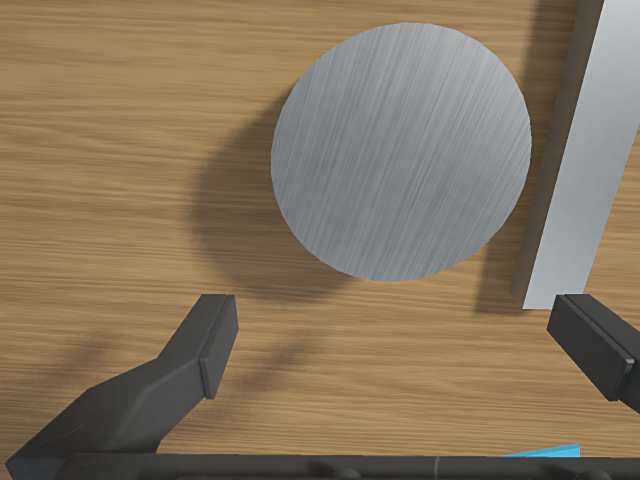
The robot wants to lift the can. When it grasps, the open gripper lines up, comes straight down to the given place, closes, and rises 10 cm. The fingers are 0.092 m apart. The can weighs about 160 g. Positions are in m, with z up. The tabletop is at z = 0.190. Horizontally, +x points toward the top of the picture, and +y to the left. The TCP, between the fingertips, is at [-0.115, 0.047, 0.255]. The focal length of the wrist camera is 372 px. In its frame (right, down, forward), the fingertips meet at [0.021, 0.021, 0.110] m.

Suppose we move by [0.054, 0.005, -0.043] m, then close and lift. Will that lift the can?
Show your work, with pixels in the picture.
Open fingertips: [235, 107] and [503, 104]
Their height above the table: 0.022 m
Way in: a finger hits the can at [524, 101].
Answer: No

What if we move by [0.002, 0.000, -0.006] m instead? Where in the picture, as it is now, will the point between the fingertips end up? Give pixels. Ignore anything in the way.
[390, 294]

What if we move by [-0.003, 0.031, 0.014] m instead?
[282, 349]

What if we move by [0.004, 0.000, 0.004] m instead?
[396, 307]

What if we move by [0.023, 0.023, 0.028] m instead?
[308, 293]
